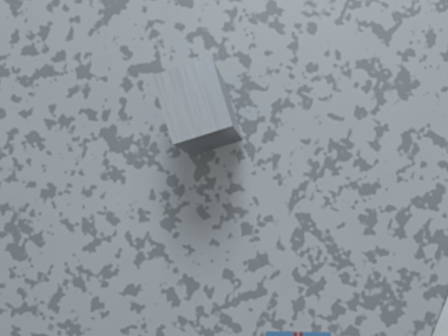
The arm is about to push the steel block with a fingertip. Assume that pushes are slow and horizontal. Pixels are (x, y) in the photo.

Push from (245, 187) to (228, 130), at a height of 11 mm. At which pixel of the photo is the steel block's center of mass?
(200, 110)

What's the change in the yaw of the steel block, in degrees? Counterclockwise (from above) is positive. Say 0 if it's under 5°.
9
